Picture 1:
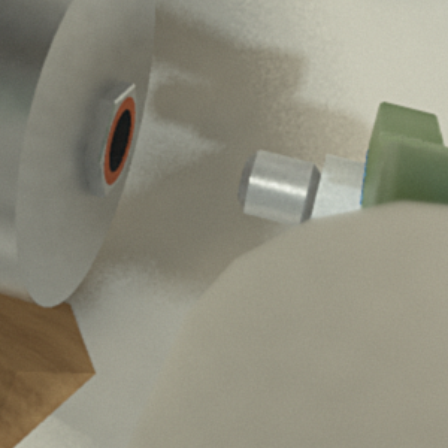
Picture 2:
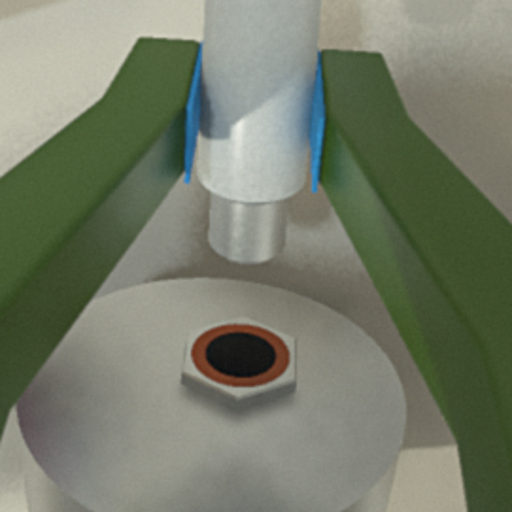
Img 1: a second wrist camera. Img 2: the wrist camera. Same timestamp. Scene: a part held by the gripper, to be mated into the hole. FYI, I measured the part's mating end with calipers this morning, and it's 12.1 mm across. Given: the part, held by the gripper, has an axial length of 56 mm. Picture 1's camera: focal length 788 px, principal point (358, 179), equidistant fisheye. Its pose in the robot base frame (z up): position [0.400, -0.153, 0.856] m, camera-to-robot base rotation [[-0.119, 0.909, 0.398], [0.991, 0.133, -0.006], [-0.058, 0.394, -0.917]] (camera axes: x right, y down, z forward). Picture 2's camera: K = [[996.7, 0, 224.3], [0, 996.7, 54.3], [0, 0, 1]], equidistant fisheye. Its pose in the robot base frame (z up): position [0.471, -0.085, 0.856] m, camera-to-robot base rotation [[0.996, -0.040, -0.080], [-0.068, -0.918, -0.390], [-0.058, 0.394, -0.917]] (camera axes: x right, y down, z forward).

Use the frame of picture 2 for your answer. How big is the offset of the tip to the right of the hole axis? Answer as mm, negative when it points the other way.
-0.3
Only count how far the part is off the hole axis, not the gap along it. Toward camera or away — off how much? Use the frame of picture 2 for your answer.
4.2 mm toward the camera.
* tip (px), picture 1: (242, 179)
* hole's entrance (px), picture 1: (120, 140)
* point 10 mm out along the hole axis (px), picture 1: (168, 152)
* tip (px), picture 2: (246, 249)
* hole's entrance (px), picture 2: (240, 354)
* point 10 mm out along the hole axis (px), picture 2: (243, 310)
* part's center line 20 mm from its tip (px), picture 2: (254, 139)
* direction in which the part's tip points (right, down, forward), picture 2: [-0.05, 0.92, 0.40]
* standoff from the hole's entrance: 25.7 mm
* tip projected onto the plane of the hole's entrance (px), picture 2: (237, 369)
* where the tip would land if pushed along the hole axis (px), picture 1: (113, 147)
